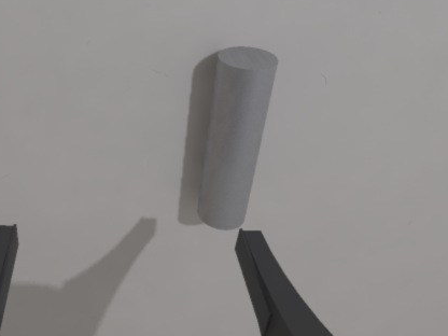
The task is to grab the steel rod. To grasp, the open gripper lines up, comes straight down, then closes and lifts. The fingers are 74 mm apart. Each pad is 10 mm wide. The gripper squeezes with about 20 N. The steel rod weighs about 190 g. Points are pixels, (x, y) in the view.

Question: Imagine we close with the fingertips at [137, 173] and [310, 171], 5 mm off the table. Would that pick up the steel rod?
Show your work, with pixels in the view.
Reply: Way in: clear.
The fingers overlap it by 16 mm from their tips.
Width at the pads: 20 mm
Once gripped, the pads press on it head-on.
Weight: about 190 g
Center of mass: [232, 143], 19 mm horizontally from the middle of where it's gripped
The pads can hold that.
Answer: Yes.
